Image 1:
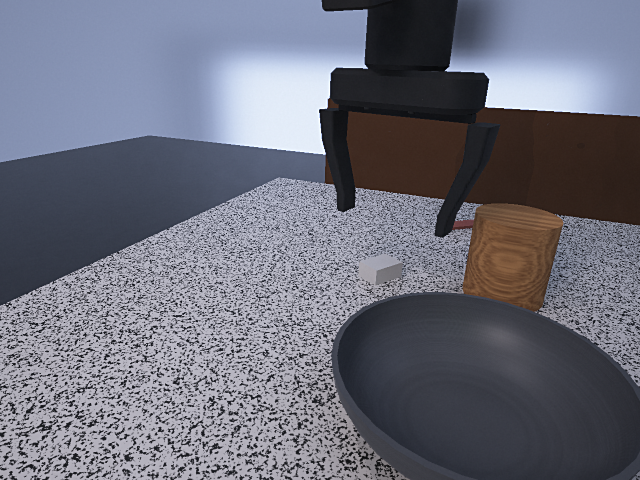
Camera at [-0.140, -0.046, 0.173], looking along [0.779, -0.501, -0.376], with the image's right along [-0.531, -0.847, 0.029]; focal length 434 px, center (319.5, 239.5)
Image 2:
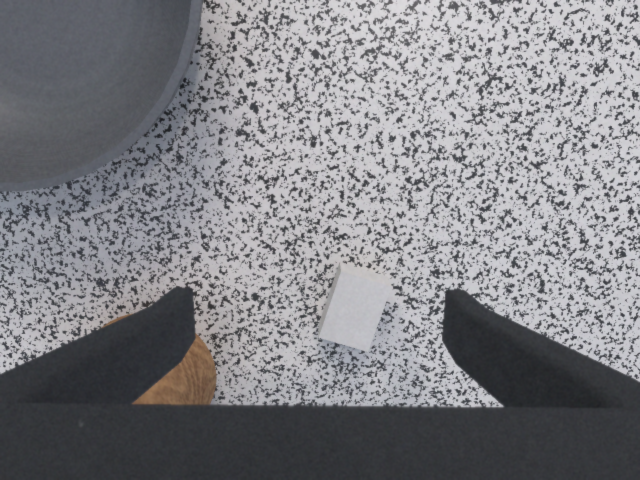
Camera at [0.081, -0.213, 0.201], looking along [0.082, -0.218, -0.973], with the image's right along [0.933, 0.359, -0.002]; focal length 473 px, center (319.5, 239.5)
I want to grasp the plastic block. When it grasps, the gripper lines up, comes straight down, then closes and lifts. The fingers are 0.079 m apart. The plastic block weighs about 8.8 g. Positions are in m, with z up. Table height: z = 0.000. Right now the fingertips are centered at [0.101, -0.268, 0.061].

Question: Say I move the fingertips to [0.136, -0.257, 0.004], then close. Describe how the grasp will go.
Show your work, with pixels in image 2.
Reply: Open fingertips: [312, 270] and [493, 272]
Their height above the table: 0.004 m
Way in: clear.
The fingers overlap it by 0.010 m from their tips.
They meet a corner or a slope.
That's too steep for friction to hold.
Answer: It slips out as the fingers close.

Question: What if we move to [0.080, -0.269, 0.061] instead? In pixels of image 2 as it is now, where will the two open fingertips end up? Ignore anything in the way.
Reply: [128, 296] and [379, 298]

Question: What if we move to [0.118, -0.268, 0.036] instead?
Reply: [253, 303] and [466, 305]
